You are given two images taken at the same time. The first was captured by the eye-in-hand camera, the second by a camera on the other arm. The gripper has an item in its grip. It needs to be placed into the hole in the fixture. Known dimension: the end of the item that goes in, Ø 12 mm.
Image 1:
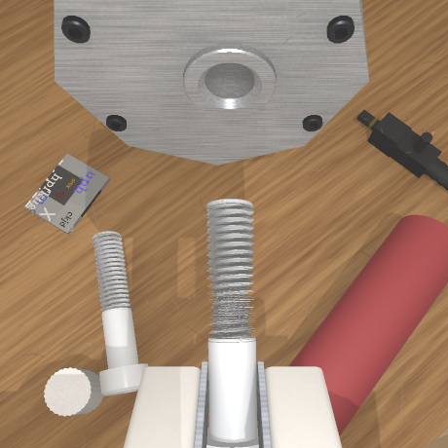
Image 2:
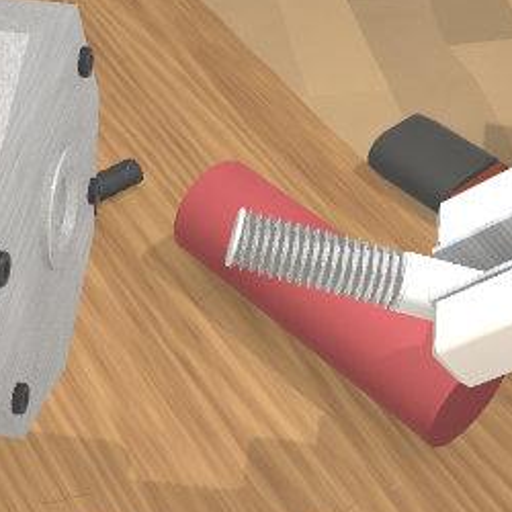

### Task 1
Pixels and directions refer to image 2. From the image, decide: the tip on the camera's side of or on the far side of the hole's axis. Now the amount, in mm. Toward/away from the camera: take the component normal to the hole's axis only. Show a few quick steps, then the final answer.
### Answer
Image 2: tip at x=232, y=236, hole at x=66, y=208
Image 1: tip at x=230, y=204, hole at x=229, y=87
Let g be the gap along the axis, d the offset away from image 2's camera, and s the offset downward in image 2
s ≈ 1.3 mm
In image 2 it looks 31.7 mm out along the axis: 0.97 g + 0.23 d = 31.7
In image 1 it looks 0.1 mm across the axis (right is positive): 0.74 d - 0.67 s = 0.1
Solving: g = 32.4 mm, d = 1.3 mm
Answer: Far side, 1.3 mm
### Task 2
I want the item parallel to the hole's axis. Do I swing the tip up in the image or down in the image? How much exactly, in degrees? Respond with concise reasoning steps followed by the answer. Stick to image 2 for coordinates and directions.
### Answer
Tip at x=232, y=236
30 mm back along its center line: x=383, y=276
If it were straight, that would be at x=390, y=256
The difference has a component of 21.0 px down in the image
At about 5.28 px/mm, that's 21.0 / 5.28 = 4.0 mm
Its rear end leans asin(4.0 / 30) = 8° that way, so its tip points up in the image
Answer: Down, 8°
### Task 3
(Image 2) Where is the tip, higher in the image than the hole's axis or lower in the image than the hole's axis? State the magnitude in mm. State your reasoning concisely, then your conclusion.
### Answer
Tip at x=232, y=236, hole at x=66, y=208
Gap along the axis ≈ 32.2 mm
Pushed straight in, it lands at x=67, y=215
Its miss has a component of 7.0 px down in the image
Scale that way ≈ 5.22 px/mm
Offset = 7.0 / 5.22 = 1.3 mm
Answer: Lower, 1.3 mm
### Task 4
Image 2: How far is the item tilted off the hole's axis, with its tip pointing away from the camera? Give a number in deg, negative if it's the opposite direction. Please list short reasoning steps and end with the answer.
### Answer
If it were straight, the item would be seen about 85° from end-on
It's seen about 94° from end-on
Its rear end leans 94 - 85 = 9° away from the camera, so its tip points towards the camera
Answer: -9
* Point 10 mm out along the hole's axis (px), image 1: x=229, y=121
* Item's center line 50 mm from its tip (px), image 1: x=233, y=409
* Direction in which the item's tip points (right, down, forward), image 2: [-0.97, -0.25, -0.06]
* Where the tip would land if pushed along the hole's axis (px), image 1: x=230, y=92
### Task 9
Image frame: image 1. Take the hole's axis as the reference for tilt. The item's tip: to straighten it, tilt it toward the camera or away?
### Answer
Away, by 11°.
